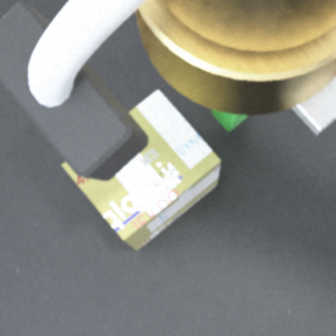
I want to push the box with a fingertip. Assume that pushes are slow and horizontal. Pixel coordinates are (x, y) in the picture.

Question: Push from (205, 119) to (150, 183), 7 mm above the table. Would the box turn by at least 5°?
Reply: No.
